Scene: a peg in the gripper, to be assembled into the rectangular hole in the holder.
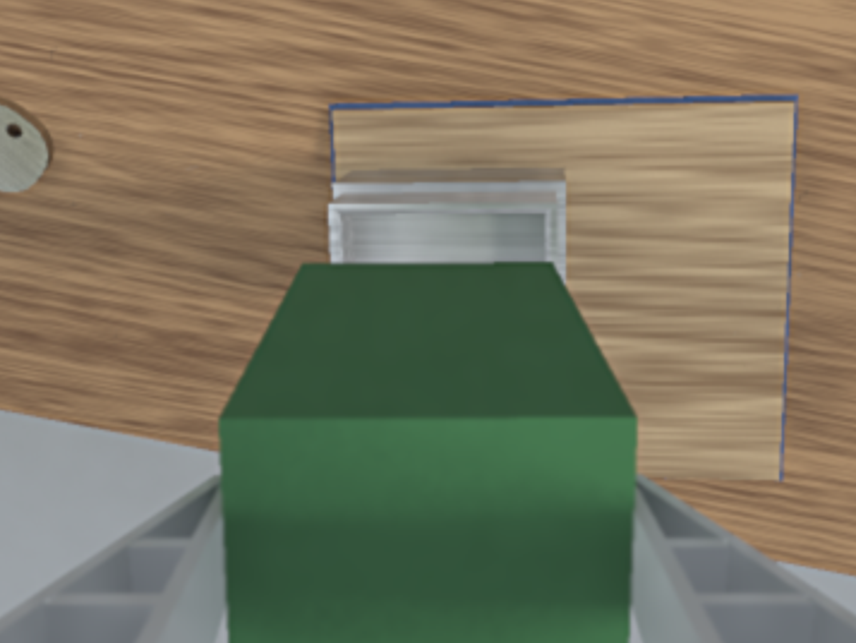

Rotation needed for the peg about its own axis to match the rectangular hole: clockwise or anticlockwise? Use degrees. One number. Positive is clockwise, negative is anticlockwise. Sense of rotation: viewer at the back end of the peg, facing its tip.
-1.3

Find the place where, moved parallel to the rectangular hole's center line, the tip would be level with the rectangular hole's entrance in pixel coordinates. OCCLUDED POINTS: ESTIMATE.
(453, 271)

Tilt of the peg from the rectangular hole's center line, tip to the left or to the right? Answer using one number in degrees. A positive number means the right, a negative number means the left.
-6.3

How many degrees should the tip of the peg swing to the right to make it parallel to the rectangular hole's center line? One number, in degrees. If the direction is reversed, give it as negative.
6.3

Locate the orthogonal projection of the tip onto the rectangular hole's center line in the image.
(414, 345)

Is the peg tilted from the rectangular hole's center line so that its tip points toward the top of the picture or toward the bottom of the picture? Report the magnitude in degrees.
0.0°

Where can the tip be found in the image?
(427, 337)

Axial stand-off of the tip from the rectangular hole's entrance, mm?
Can't tell exactly from nearly end-on: roughly 43 to 65 mm. A side view would settle it.

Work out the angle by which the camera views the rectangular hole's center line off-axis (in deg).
14.2

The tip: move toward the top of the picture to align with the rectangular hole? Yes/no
no

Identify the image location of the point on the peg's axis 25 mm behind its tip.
(427, 390)

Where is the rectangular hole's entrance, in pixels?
(442, 279)

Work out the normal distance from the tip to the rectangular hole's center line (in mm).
3
